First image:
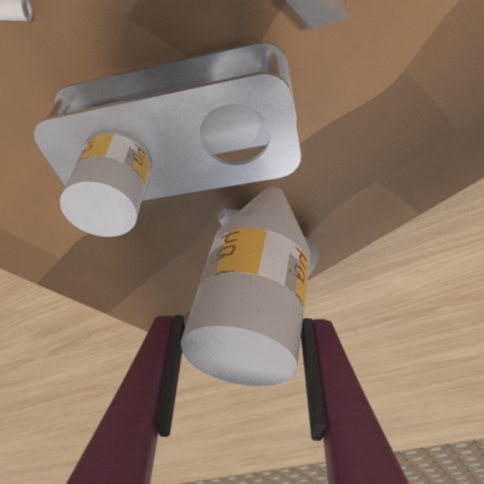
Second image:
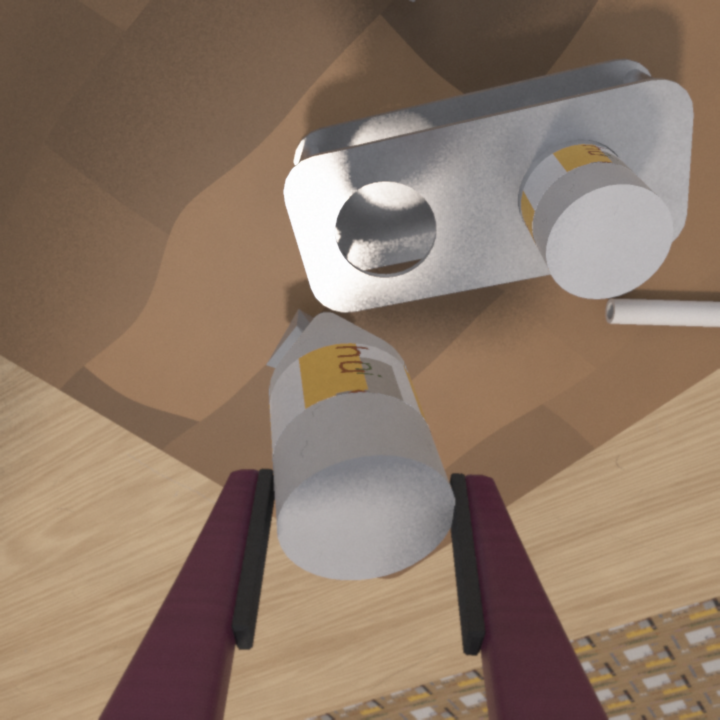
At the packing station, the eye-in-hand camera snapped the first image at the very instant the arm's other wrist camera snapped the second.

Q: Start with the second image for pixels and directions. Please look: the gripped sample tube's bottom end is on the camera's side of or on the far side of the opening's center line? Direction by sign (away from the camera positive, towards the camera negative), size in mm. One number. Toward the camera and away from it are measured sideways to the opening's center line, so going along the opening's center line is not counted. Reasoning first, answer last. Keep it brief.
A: The second image: tip at (326, 325), opening at (385, 232)
The first image: tip at (273, 194), opening at (234, 136)
Let g be the gap along the axis, d the offset away from the second image's camera, and s the offset to the right in the second image
s ≈ -12.9 mm
In the second image it looks 19.0 mm out along the axis: 0.39 g + 0.91 d + 0.09 s = 19.0
In the first image it looks 16.5 mm out along the axis: 0.55 g - 0.83 d + 0.02 s = 16.5
Solving: g = 38.8 mm, d = 5.5 mm
So: 5.5

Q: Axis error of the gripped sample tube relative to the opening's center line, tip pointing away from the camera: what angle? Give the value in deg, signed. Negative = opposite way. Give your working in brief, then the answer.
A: If it were straight, the gripped sample tube would be seen about 32° from end-on
It's seen about 32° from end-on
Its tail end leans 32 - 32 = 0°
So: 0

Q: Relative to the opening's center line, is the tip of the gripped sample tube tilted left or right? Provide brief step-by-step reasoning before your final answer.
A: Tip at (326, 325)
50 mm back along its center line: (362, 497)
If it were straight, that would be at (305, 500)
The difference has a component of 56.5 px right
At about 6.69 px/mm, that's 56.5 / 6.69 = 8.4 mm
Its tail end leans asin(8.4 / 50) = 10° that way, so its tip points left
So: left
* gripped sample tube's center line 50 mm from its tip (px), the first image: (242, 339)
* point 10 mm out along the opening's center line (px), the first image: (233, 152)
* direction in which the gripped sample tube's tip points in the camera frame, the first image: [0.19, -0.72, 0.66]
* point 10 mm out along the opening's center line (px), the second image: (386, 248)
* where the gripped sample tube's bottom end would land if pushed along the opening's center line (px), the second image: (335, 249)
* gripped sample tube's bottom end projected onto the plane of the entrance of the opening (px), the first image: (270, 125)
